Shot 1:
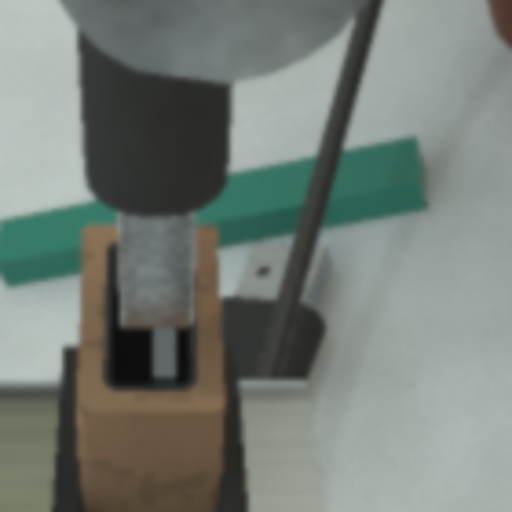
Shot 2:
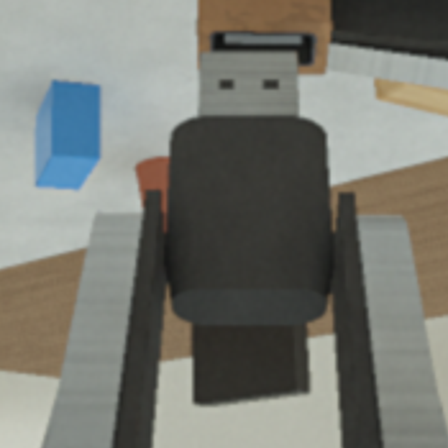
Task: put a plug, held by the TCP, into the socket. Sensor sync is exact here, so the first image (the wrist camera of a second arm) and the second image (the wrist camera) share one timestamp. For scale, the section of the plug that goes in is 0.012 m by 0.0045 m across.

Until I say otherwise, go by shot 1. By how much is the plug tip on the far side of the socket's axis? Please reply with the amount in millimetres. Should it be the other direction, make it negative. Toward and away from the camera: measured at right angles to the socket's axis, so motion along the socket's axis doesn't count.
1.8
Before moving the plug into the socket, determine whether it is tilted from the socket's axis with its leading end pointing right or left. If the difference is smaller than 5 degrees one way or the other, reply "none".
none
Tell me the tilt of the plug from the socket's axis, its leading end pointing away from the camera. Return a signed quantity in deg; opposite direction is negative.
1
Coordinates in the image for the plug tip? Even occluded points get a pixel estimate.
[155, 260]
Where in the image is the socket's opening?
[150, 312]
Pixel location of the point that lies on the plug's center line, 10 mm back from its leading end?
[155, 140]
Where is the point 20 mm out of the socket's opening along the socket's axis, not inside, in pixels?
[151, 60]
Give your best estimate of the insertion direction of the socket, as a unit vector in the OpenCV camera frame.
[0.00, 0.65, 0.76]
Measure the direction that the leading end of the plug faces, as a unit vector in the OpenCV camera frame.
[0.01, 0.63, 0.77]
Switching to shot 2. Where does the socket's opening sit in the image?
[262, 49]
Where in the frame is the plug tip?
[248, 63]
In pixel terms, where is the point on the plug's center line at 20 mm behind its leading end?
[248, 190]
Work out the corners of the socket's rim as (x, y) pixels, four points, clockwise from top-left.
[212, 33], [314, 34], [311, 64], [212, 62]
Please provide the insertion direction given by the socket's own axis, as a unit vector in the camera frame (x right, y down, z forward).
[0.02, -0.81, 0.59]
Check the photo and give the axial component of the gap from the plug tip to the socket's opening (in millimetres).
3.0
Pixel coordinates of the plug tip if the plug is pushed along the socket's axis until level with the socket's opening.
[248, 46]
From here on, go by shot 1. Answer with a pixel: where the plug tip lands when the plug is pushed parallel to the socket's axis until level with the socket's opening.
[155, 292]
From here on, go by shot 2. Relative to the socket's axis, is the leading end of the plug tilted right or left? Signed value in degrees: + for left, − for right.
1
